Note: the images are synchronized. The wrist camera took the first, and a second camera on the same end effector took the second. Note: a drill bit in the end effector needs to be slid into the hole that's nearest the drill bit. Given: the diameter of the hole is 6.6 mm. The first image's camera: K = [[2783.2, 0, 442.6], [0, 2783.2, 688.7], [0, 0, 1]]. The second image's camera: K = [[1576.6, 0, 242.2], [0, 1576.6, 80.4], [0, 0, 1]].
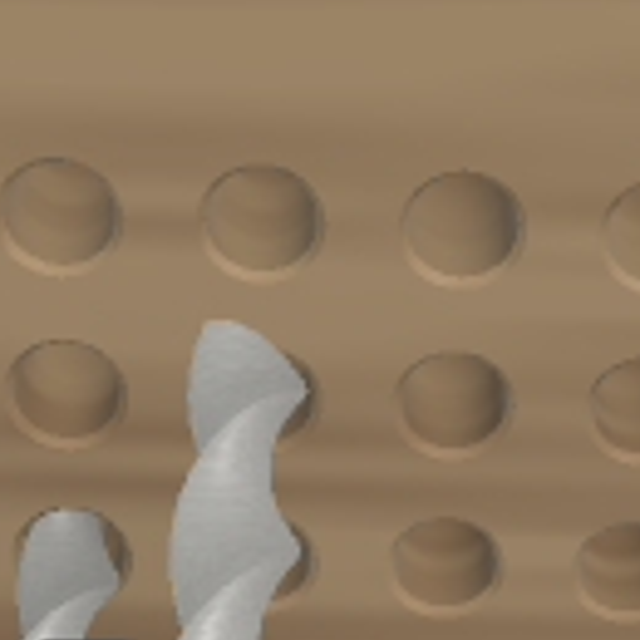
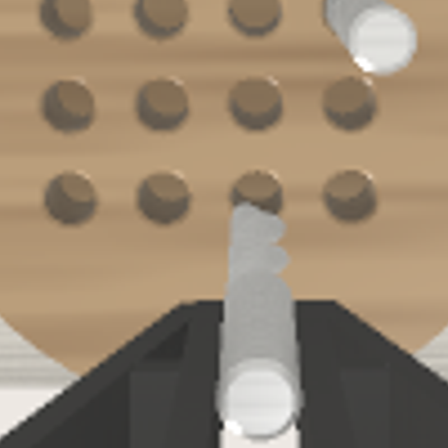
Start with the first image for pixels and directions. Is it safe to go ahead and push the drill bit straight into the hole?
Yes. It's lined up and straight, so guide it straight in.
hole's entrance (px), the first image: (261,224)
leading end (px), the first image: (250,357)
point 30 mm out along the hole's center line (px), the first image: (240,494)
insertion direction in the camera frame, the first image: [-0.02, -0.58, 0.81]
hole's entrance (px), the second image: (257,197)
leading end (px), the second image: (257,222)
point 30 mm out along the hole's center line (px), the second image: (257,247)
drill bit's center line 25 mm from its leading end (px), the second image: (258,272)
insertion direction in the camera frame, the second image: [0.01, -0.10, 0.99]
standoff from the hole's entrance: 16 mm
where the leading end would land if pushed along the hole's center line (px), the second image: (257,198)
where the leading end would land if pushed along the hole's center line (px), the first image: (261,223)
